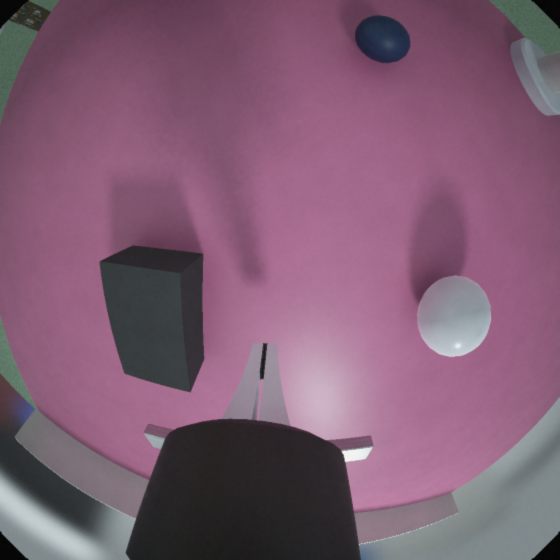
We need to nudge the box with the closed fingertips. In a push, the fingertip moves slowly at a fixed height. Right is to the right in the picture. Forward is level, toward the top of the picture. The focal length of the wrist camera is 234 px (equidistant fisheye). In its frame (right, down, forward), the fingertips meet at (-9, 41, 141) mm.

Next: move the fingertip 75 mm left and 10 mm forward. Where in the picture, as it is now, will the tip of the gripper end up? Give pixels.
(154, 326)

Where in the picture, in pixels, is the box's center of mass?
(157, 319)

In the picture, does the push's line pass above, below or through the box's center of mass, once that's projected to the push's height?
Through it

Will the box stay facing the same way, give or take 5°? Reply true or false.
true

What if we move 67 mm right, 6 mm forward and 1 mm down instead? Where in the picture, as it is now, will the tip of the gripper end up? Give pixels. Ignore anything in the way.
(371, 335)
